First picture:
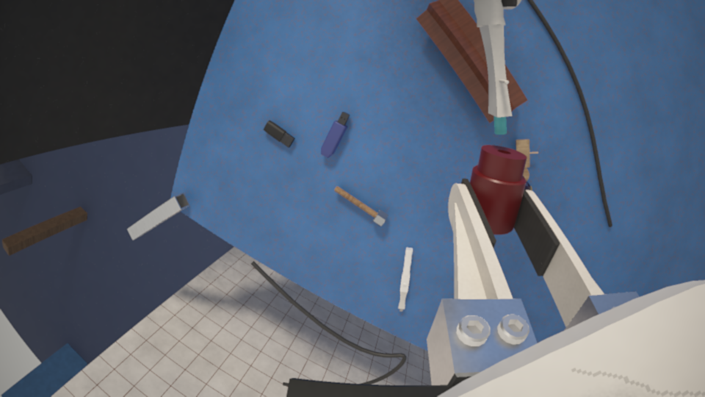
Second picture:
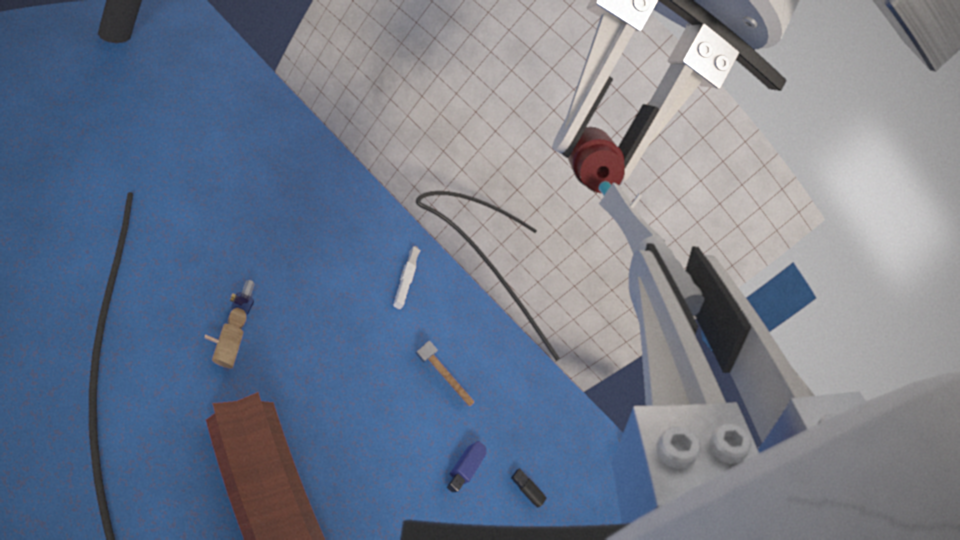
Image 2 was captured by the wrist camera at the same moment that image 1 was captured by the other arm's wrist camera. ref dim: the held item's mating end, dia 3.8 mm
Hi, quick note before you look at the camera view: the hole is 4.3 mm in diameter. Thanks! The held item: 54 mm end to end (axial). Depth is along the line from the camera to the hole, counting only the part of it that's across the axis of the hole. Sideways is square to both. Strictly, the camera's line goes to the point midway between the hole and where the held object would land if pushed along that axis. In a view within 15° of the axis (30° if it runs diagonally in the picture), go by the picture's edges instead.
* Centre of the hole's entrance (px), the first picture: [504, 151]
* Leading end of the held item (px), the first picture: [500, 133]
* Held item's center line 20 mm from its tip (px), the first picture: [496, 67]
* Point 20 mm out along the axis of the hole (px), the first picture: [515, 86]
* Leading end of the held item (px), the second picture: [604, 186]
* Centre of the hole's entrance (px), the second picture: [603, 172]
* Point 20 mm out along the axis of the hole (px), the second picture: [617, 197]
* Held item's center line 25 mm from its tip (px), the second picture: [638, 232]
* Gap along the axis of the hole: 5.0 mm
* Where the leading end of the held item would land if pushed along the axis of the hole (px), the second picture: [601, 180]
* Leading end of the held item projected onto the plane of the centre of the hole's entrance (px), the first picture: [497, 149]
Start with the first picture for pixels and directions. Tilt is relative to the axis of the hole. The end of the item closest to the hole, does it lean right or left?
It leans right.
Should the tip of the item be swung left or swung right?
It should be swung left.
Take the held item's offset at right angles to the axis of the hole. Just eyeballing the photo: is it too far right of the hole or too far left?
It's too far left.
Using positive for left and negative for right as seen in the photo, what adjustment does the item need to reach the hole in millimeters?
-2.1 mm
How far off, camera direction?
2.0 mm too far from the camera.
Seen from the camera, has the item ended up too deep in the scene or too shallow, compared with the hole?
Too deep
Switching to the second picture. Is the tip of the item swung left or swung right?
It's swung left.
